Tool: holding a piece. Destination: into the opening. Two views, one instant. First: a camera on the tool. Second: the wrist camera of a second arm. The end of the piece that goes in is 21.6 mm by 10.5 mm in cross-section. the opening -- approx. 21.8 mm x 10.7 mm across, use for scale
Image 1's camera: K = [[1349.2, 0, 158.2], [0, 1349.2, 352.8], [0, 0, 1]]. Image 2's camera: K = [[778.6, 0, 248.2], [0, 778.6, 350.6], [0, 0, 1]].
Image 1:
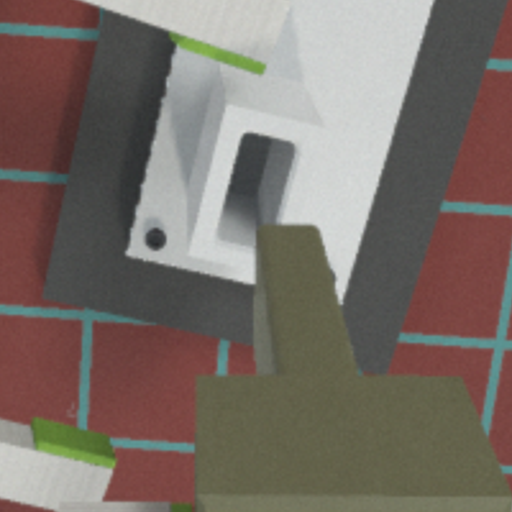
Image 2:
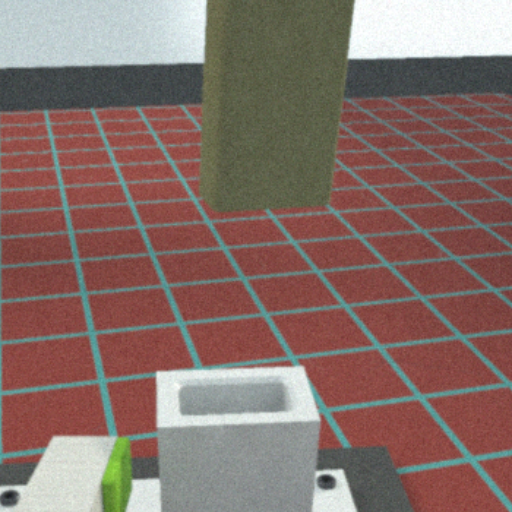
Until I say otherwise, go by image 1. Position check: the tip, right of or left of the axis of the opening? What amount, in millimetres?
right, 1.6 mm
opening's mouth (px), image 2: (235, 395)
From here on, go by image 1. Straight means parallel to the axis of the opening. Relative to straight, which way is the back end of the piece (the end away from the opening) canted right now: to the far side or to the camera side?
Far side
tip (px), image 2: (264, 198)
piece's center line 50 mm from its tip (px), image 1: (310, 423)
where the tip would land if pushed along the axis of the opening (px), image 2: (257, 381)
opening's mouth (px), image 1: (255, 192)
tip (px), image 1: (286, 286)
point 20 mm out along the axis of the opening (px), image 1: (261, 222)
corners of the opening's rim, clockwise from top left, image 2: (177, 382), (286, 378), (294, 408), (179, 413)
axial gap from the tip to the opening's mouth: 38.3 mm
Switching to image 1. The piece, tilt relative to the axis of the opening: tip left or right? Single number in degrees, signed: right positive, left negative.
+1.2
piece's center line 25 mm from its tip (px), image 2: (276, 47)
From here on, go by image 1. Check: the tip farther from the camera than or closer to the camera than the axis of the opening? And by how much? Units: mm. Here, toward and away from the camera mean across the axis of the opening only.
farther, 6.4 mm
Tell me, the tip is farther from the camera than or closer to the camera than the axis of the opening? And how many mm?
farther, 6.4 mm
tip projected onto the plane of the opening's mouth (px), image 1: (271, 222)
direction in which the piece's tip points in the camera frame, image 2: [-0.07, 0.86, 0.51]
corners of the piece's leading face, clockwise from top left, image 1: (255, 224), (321, 224), (315, 347), (252, 346)
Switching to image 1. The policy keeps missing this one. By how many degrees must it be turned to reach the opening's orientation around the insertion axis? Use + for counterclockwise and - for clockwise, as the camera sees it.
-13.5°
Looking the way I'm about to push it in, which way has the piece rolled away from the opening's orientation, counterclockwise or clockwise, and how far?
Counterclockwise, 13.5°.
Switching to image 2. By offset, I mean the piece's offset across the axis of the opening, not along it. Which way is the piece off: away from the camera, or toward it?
away
